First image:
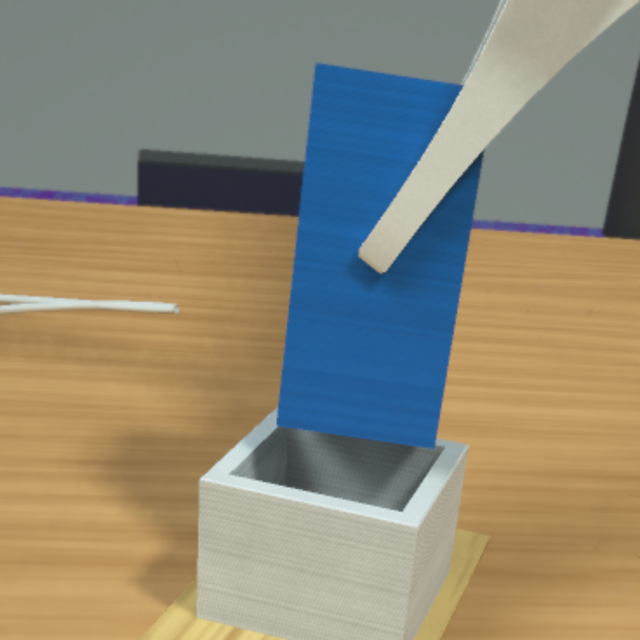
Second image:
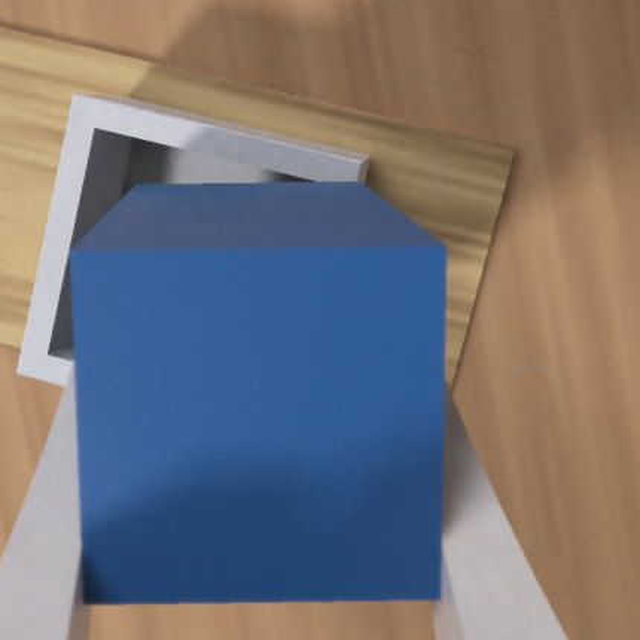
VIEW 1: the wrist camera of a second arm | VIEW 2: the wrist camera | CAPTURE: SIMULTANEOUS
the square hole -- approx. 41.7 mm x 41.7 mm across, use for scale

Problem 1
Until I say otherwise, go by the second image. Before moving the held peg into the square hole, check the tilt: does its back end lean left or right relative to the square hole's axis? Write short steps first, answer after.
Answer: Tip at (249, 293)
50 mm back along its center line: (255, 367)
If it were straight, that would be at (192, 353)
The difference has a component of 62.2 px right
At about 7.93 px/mm, that's 62.2 / 7.93 = 7.8 mm
Its back end leans asin(7.8 / 50) = 9° that way, so its tip points left
=> right
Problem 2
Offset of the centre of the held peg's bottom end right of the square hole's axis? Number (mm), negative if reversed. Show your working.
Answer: Tip at (249, 293), square hole at (183, 271)
Gap along the axis ≈ 5.6 mm
Pushed straight in, it lands at (253, 288)
Its miss has a component of 70.8 px right
Scale that way ≈ 5.66 px/mm
Offset = 70.8 / 5.66 = 12.5 mm
=> +12.5
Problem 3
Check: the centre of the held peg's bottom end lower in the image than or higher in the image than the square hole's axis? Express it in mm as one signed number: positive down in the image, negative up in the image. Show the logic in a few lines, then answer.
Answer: Tip at (249, 293), square hole at (183, 271)
Gap along the axis ≈ 5.6 mm
Pushed straight in, it lands at (253, 288)
Its miss has a component of 15.1 px down in the image
Scale that way ≈ 5.69 px/mm
Offset = 15.1 / 5.69 = 2.7 mm
=> +2.7
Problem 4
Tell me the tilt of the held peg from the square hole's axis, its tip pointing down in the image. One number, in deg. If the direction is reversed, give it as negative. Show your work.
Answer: Tip at (249, 293)
50 mm back along its center line: (255, 367)
If it were straight, that would be at (192, 353)
The difference has a component of 13.1 px down in the image
At about 7.88 px/mm, that's 13.1 / 7.88 = 1.7 mm
Its back end leans asin(1.7 / 50) = 2° that way, so its tip points up in the image
=> -2
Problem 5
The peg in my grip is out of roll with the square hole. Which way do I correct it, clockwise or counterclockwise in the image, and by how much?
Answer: Clockwise, by 14°.
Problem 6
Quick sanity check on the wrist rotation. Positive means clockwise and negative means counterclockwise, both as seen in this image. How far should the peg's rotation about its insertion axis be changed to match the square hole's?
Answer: 14°
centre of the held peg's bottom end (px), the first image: (358, 420)
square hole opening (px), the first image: (341, 460)
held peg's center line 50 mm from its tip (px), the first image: (388, 205)
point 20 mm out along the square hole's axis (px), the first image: (349, 380)
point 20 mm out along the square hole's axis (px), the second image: (157, 288)
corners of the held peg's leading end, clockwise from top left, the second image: (135, 184), (360, 181), (359, 398), (141, 401)
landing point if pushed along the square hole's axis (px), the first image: (356, 441)
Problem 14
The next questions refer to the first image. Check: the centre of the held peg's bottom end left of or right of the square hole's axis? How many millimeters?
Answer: right, 3.1 mm
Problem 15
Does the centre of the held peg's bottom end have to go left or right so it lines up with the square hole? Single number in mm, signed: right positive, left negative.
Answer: -3.1
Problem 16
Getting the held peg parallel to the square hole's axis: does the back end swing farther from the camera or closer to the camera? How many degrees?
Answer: closer, 9 degrees
